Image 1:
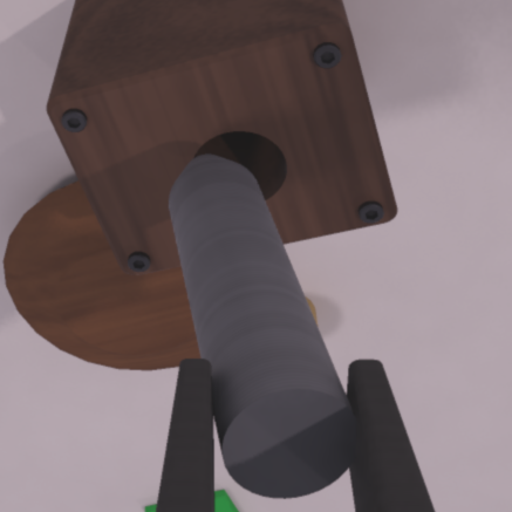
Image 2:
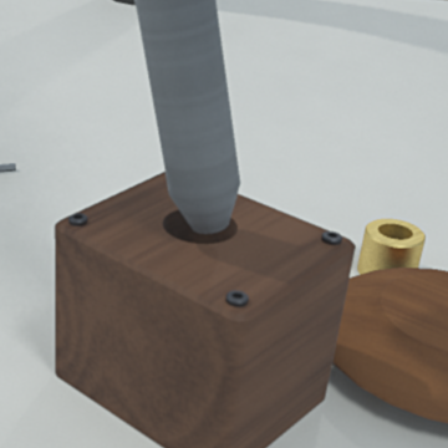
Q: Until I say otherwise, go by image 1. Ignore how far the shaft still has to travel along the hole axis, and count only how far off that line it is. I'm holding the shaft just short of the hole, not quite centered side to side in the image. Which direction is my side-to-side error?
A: Leftward.
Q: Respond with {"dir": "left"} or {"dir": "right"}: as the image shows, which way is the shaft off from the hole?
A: {"dir": "left"}
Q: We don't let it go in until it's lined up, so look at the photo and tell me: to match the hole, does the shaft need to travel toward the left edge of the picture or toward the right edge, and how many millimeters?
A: Toward the right edge, 7 mm
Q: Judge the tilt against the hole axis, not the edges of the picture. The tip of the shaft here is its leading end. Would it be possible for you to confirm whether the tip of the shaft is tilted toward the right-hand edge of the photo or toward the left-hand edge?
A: It is tilted toward the left-hand edge.
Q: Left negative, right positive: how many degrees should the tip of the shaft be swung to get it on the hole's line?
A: 9°
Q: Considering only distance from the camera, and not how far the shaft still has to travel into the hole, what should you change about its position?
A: Move it farther from the camera
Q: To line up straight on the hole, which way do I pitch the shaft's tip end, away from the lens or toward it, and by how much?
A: Toward the lens, 9°
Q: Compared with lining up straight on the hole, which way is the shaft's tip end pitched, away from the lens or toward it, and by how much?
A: Away from the lens, 9°
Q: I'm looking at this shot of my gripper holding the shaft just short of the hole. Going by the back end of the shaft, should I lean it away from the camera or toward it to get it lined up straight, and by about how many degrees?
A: Away from the camera, 9°
